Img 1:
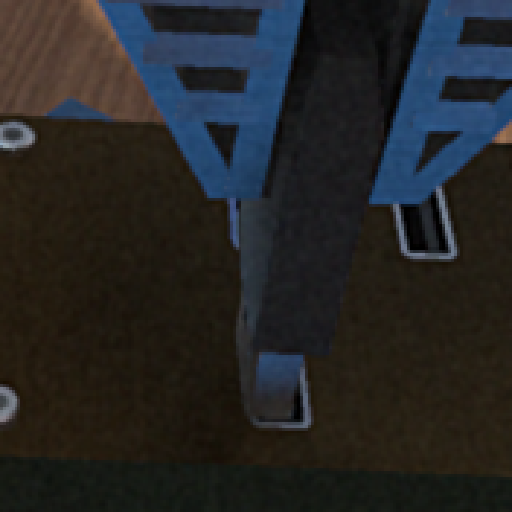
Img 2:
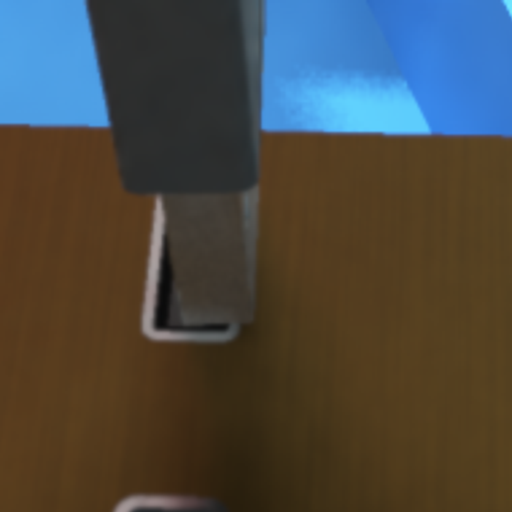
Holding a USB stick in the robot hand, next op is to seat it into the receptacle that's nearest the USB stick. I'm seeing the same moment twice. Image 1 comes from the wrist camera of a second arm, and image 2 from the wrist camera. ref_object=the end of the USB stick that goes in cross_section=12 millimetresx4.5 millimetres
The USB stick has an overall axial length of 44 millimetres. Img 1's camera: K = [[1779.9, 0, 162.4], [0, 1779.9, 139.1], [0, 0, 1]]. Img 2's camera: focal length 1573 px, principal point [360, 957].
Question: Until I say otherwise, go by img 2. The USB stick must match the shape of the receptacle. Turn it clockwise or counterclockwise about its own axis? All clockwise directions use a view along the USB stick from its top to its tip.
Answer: clockwise
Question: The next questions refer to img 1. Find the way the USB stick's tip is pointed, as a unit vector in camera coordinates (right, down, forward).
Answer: [-0.12, 0.78, 0.62]
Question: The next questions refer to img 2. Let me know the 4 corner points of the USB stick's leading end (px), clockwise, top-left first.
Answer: [190, 190], [258, 188], [253, 325], [181, 327]
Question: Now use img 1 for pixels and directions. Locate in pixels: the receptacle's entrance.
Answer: [276, 377]
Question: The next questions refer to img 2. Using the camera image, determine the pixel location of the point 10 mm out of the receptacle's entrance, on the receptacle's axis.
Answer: [181, 121]
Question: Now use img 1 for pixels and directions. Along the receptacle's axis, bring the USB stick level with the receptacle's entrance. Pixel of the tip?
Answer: [261, 377]
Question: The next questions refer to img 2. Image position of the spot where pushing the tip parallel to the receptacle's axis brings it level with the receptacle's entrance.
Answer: [221, 259]
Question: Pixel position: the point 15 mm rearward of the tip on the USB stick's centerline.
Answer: [191, 34]
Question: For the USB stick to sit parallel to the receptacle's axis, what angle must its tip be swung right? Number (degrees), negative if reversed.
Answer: -1.7
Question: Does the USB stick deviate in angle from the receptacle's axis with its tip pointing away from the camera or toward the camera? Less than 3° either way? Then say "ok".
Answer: ok
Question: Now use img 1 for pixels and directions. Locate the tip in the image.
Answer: [261, 375]
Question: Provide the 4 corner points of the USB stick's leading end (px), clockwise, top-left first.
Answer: [234, 332], [277, 334], [289, 420], [244, 419]
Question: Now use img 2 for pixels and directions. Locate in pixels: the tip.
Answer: [221, 256]
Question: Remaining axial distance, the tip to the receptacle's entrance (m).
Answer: 0.0002 m
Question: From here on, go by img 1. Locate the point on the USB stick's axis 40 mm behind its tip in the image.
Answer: [331, 56]
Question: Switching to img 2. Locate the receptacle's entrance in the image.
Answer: [197, 260]
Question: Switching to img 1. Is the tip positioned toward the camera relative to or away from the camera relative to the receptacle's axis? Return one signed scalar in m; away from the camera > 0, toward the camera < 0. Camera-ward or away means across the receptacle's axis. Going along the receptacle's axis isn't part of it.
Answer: -0.0004
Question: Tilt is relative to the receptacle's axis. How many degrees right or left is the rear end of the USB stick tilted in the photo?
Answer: 1.8° right.
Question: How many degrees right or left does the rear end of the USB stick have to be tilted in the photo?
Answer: 1.8° left.
